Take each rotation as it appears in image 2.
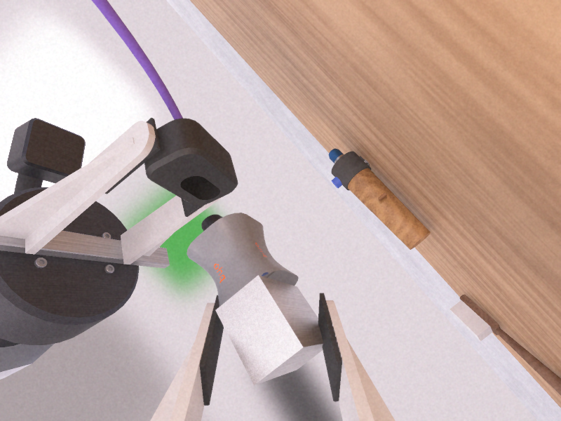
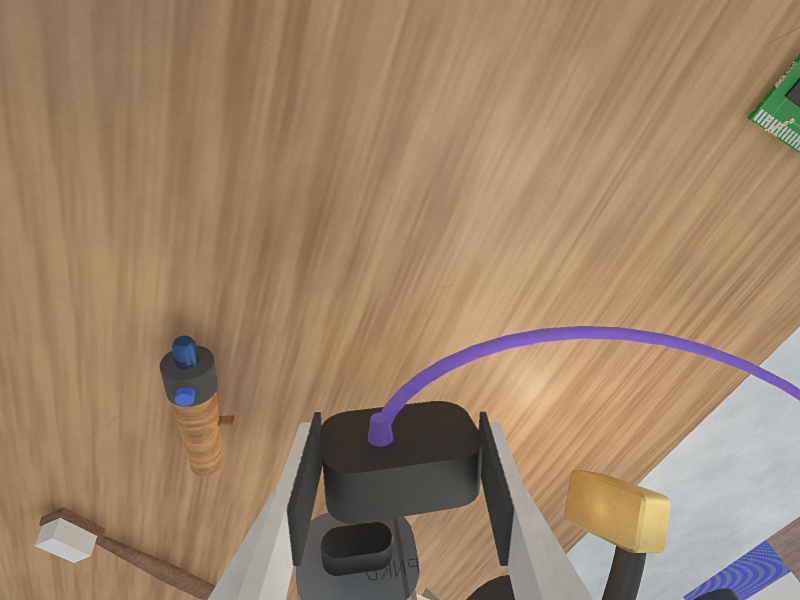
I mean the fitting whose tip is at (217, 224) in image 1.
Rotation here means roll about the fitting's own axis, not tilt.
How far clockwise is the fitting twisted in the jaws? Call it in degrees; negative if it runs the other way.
28

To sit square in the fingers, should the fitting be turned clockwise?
no
